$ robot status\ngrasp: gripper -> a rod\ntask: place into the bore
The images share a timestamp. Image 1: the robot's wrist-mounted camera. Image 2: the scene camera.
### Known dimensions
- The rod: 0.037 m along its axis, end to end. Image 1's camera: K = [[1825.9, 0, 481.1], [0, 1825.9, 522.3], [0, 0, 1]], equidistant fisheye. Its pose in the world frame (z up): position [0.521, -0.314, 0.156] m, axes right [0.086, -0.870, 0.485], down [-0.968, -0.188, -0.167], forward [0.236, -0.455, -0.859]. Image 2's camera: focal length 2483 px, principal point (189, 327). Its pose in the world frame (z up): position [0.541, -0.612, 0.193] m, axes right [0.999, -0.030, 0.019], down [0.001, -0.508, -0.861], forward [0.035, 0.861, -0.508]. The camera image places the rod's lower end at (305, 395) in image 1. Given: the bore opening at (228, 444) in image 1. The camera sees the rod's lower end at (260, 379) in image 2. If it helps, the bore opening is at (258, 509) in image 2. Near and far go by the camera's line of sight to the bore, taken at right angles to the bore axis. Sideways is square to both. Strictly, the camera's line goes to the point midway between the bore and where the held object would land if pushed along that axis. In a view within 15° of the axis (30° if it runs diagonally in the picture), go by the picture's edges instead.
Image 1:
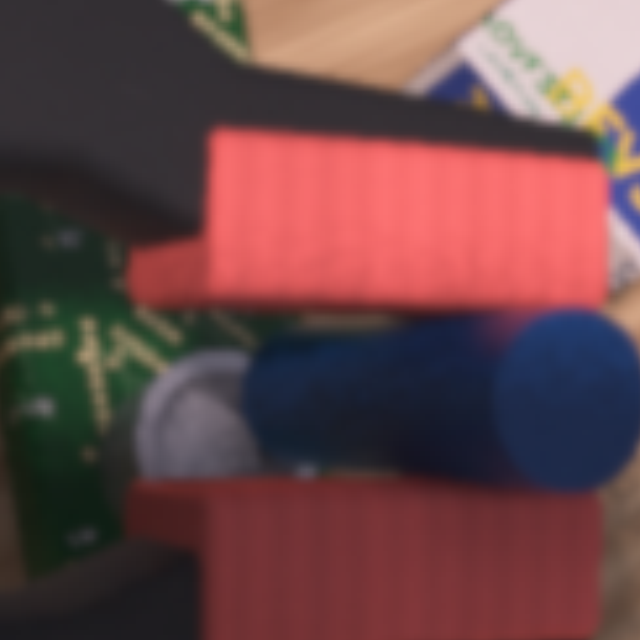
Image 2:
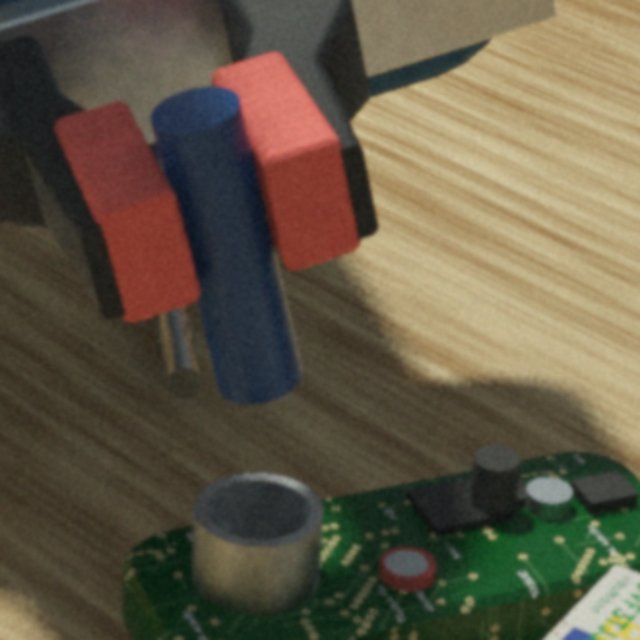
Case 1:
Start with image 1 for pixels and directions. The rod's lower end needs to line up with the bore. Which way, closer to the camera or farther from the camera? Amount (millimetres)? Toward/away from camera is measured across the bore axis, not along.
farther, 1 mm

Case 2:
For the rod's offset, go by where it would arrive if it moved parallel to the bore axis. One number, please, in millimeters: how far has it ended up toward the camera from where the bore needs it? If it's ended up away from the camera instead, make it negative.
+1 mm

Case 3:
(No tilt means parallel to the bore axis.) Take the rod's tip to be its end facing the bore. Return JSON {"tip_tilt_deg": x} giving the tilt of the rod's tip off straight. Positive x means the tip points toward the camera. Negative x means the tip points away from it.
{"tip_tilt_deg": -7}
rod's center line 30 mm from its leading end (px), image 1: (511, 398)
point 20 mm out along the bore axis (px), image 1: (329, 388)
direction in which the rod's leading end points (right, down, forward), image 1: [-0.48, -0.07, 0.87]
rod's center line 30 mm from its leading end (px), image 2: (208, 163)
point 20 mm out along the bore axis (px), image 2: (264, 369)
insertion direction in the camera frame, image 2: [-0.02, 0.86, 0.51]
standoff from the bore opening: 18 mm
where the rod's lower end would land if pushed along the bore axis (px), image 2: (255, 504)
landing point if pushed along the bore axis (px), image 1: (217, 446)

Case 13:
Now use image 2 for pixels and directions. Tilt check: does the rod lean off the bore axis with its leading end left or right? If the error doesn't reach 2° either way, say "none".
right

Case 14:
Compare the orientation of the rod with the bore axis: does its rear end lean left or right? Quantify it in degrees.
left, 13°
